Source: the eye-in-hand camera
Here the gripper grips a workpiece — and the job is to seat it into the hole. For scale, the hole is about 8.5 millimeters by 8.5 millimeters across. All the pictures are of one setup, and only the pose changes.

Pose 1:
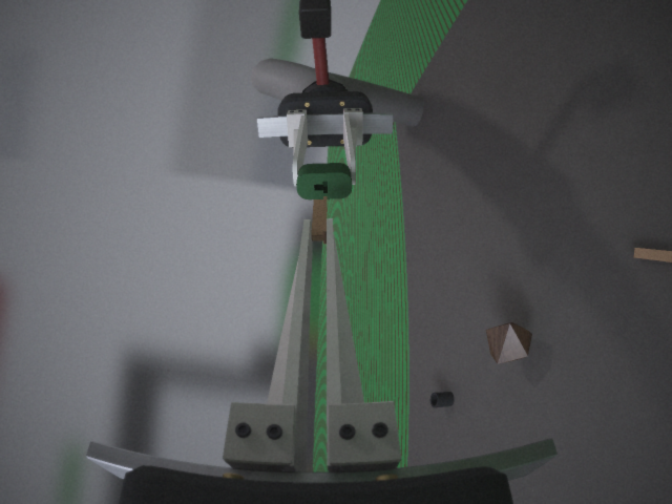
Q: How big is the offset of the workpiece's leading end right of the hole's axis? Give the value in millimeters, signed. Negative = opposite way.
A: 0.0
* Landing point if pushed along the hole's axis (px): x=320, y=187

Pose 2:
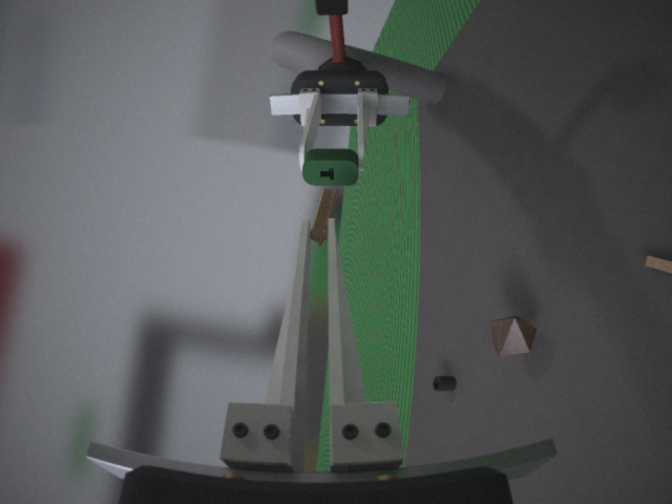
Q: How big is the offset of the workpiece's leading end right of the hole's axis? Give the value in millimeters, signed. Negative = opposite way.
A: +3.0
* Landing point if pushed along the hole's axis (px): x=331, y=173

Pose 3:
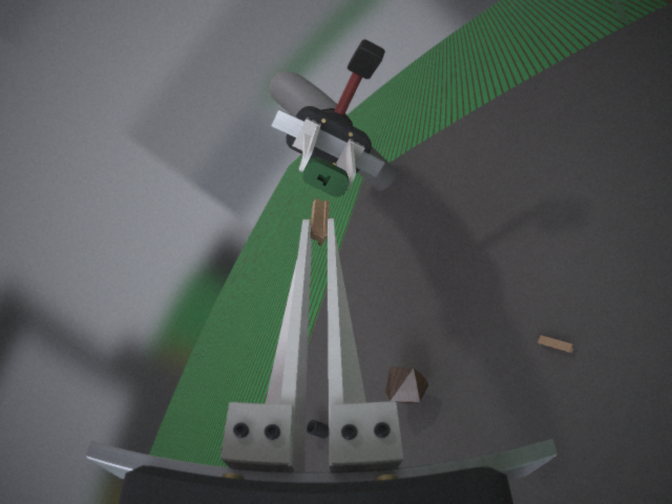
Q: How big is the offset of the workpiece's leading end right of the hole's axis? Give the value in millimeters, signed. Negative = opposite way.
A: -0.4
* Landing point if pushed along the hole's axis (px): x=322, y=175

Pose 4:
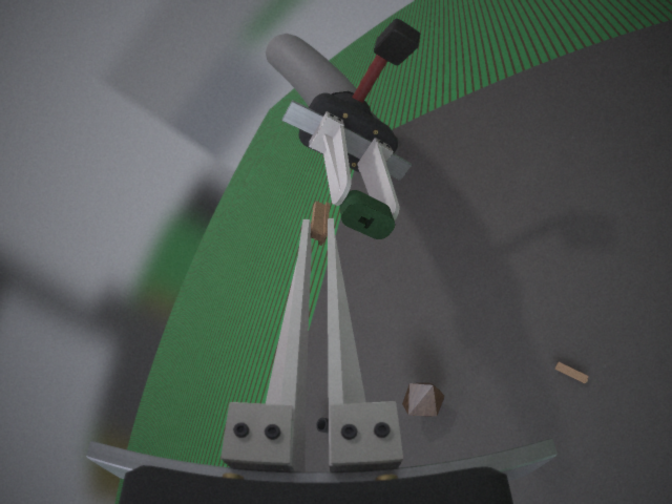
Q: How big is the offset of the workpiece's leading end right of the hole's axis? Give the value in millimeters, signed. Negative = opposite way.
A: -25.5
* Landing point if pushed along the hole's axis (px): x=320, y=204

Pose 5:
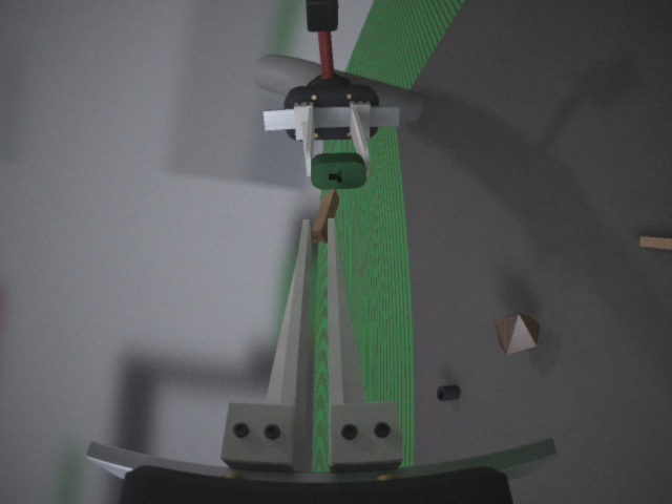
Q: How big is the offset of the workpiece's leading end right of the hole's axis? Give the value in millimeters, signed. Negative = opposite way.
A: -3.2
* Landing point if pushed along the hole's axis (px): x=330, y=178

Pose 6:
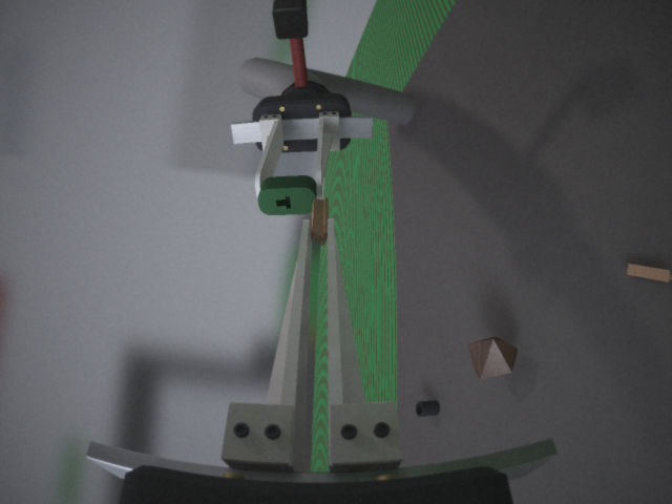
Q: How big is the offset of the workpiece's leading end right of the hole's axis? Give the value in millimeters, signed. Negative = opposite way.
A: +21.6
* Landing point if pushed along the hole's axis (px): x=320, y=199

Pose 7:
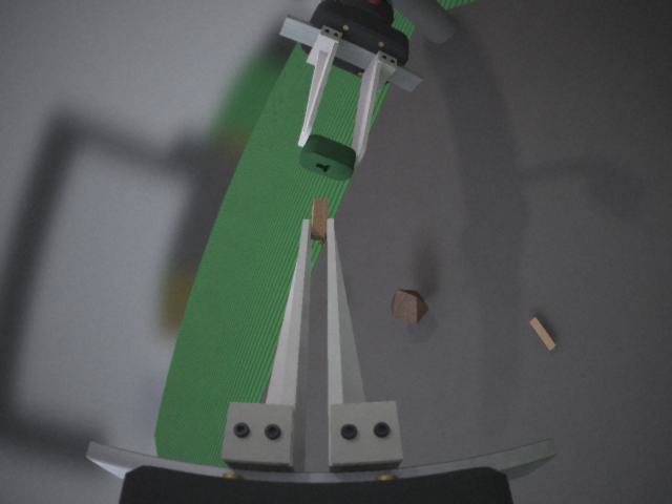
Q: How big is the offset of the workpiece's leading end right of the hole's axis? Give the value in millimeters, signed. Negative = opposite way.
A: +3.1
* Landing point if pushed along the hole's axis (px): x=328, y=163

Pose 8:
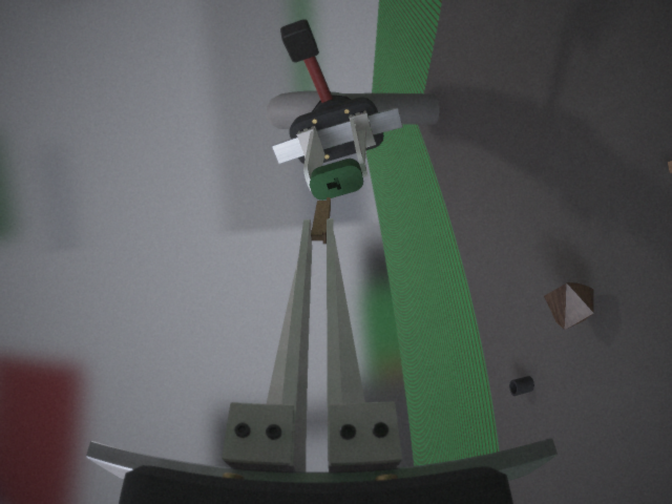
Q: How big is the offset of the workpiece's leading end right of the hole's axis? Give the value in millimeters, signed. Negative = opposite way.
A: -5.2
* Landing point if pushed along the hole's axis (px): x=325, y=186
